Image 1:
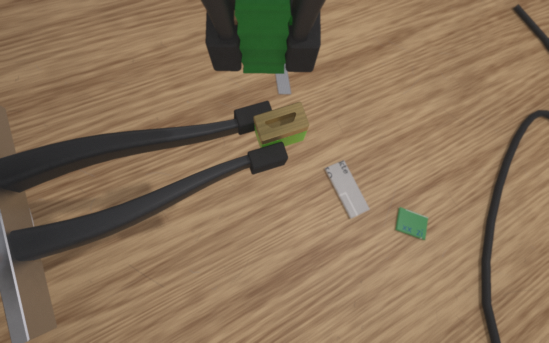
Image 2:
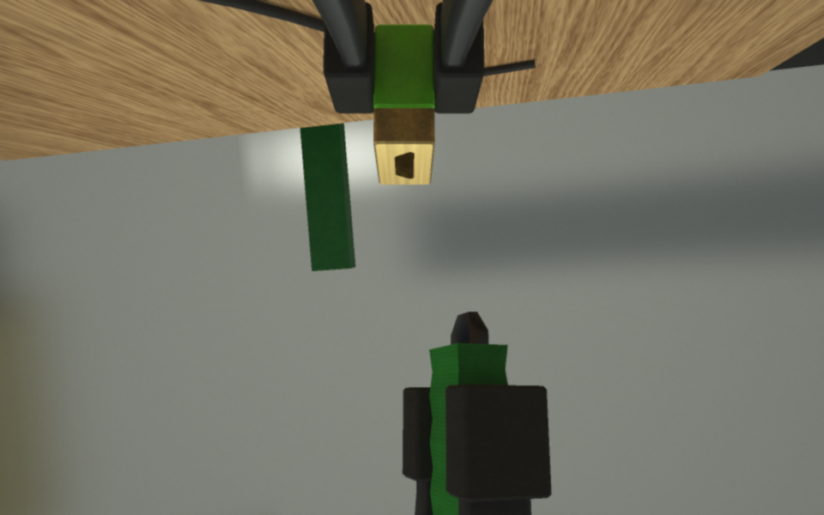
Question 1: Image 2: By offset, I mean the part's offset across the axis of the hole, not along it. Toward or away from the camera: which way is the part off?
Toward the camera
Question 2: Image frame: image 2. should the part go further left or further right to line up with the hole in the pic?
further left
